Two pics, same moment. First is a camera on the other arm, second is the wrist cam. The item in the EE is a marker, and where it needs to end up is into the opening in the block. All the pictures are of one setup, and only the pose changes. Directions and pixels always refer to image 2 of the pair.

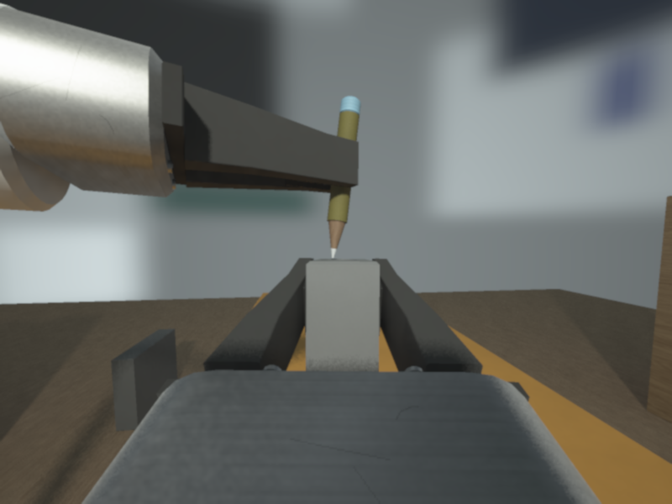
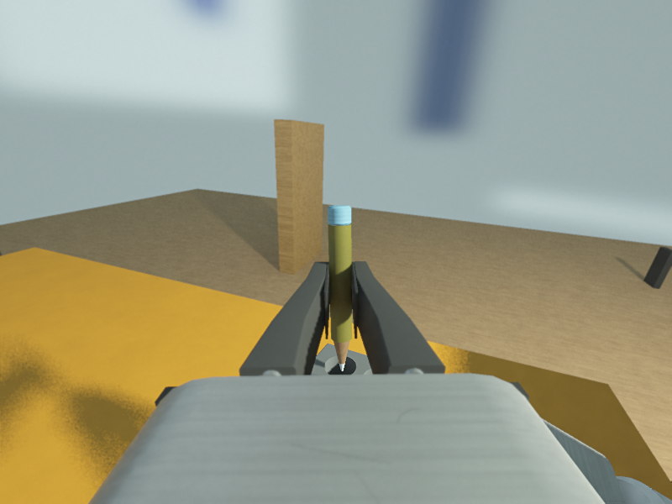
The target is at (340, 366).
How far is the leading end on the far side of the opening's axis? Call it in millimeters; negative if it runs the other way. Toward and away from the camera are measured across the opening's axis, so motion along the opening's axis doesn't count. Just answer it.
-4.9
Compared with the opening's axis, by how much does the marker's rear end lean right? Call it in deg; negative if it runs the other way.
0
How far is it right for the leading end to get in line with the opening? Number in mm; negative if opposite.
-1.0
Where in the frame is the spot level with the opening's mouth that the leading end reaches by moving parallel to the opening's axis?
(342, 371)
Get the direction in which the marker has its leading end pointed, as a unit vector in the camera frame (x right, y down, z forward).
[0.02, 0.97, 0.24]

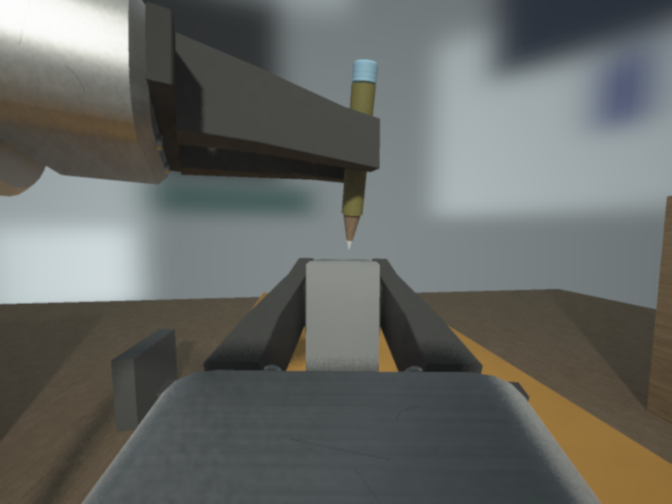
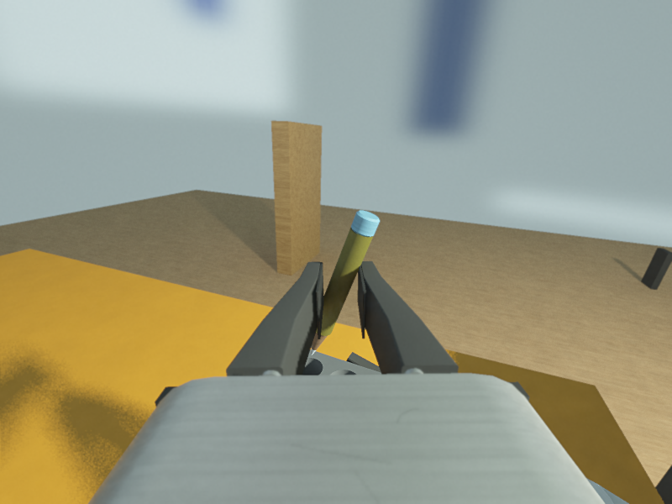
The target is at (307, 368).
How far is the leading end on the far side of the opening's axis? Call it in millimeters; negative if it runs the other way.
+4.4
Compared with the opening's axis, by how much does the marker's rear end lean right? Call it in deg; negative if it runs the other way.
+19
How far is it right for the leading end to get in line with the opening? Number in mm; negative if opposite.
-3.1
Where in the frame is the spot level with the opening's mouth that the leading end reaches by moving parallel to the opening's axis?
(312, 362)
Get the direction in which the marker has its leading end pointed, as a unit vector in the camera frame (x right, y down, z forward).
[-0.33, 0.84, 0.42]

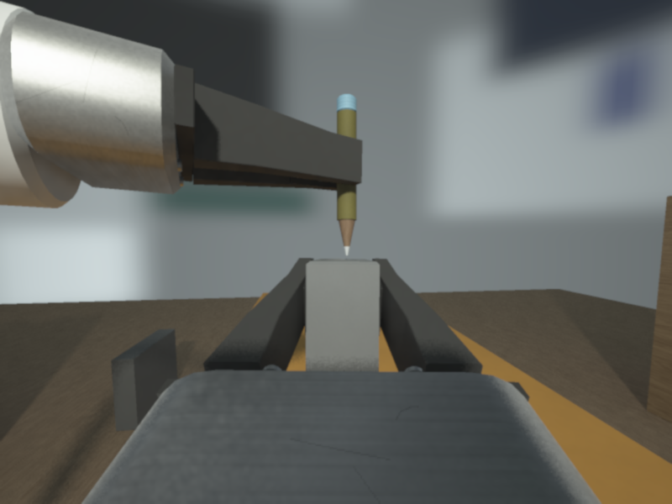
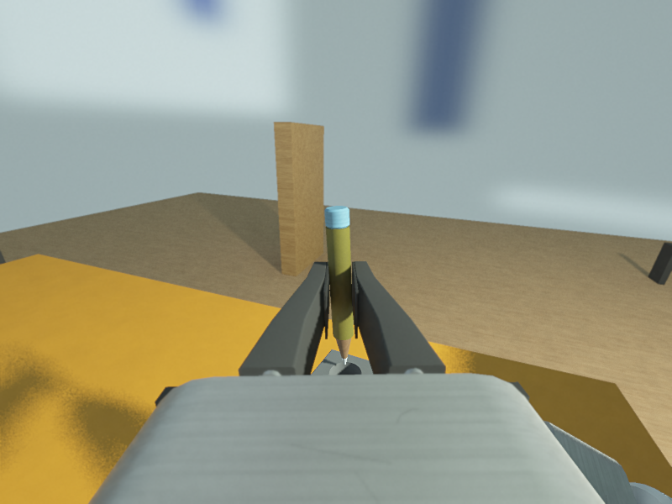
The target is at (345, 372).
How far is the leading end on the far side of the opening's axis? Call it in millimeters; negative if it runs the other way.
+4.9
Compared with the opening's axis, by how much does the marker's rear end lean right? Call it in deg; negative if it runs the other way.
-1
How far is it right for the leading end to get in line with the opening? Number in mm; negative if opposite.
+0.1
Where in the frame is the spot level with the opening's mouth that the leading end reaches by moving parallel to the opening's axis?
(344, 367)
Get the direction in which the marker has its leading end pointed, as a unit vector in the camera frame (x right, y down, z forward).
[0.05, 0.93, 0.35]

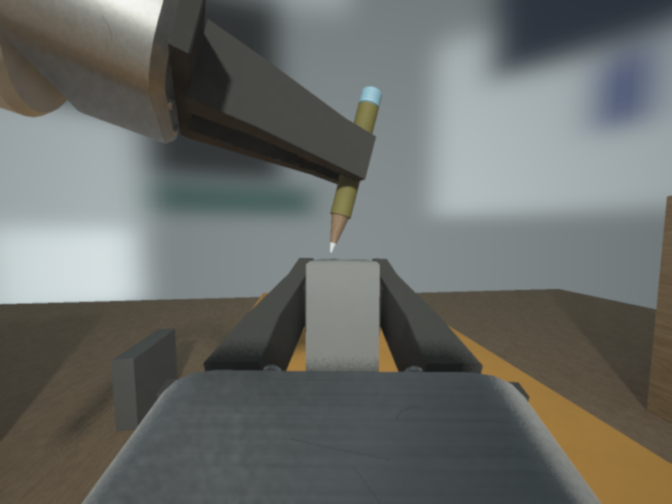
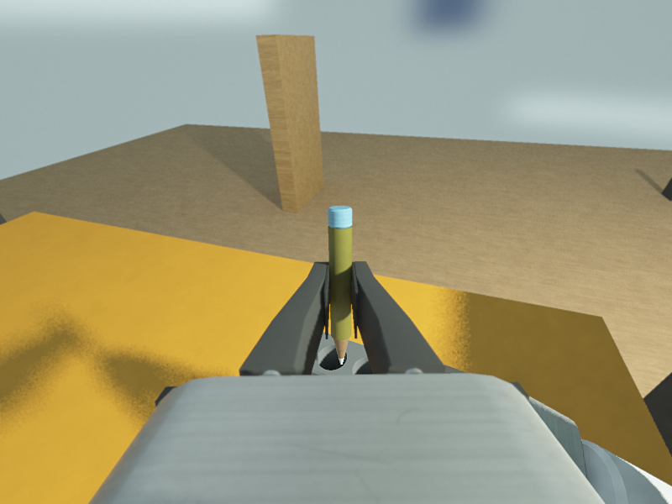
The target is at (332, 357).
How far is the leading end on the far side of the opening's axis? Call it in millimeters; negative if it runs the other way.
-9.1
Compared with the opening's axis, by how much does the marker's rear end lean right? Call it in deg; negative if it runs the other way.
+6
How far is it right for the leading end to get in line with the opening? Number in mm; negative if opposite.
-5.1
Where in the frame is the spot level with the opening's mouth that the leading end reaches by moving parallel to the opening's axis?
(341, 368)
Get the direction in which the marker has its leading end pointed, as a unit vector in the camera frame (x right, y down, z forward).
[0.01, 0.94, 0.35]

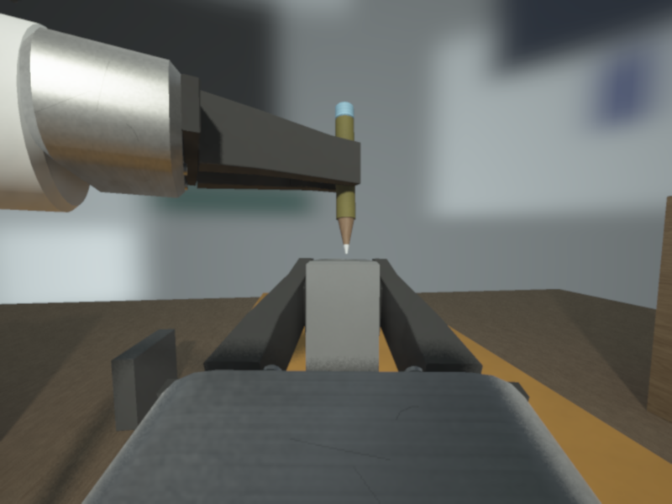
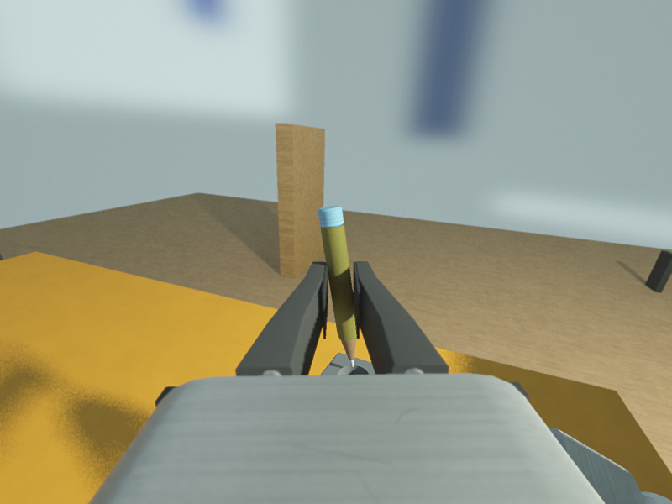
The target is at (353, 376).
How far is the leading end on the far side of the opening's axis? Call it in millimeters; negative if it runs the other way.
+4.6
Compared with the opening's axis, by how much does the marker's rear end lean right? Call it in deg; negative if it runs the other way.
-7
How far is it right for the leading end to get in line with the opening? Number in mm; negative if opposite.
+0.2
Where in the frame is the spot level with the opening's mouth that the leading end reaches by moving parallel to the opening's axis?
(352, 370)
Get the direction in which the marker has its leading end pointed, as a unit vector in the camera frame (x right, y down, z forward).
[0.13, 0.94, 0.30]

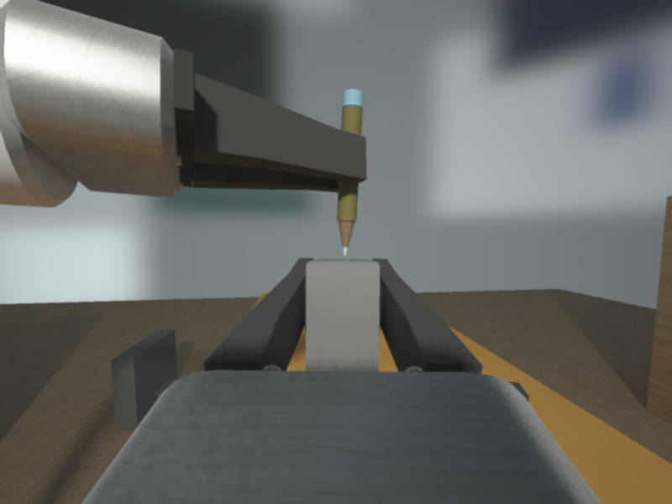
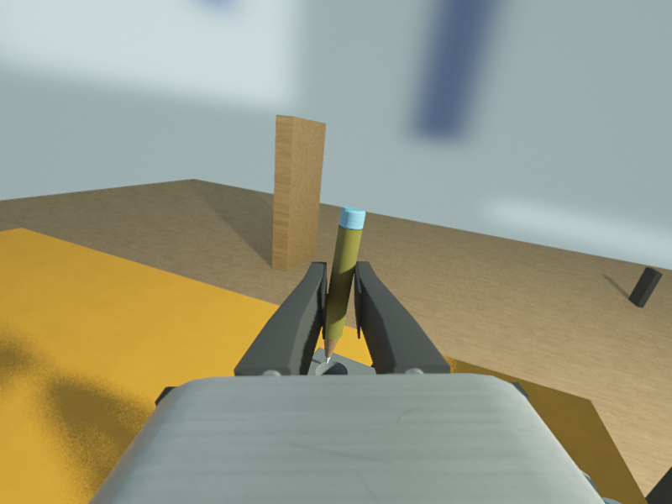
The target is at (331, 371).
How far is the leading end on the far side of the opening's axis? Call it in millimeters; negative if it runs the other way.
+5.1
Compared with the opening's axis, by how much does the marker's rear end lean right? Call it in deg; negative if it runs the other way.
+6
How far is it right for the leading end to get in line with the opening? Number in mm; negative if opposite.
+3.2
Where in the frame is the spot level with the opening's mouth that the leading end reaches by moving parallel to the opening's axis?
(326, 365)
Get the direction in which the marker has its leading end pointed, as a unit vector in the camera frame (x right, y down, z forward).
[-0.16, 0.92, 0.35]
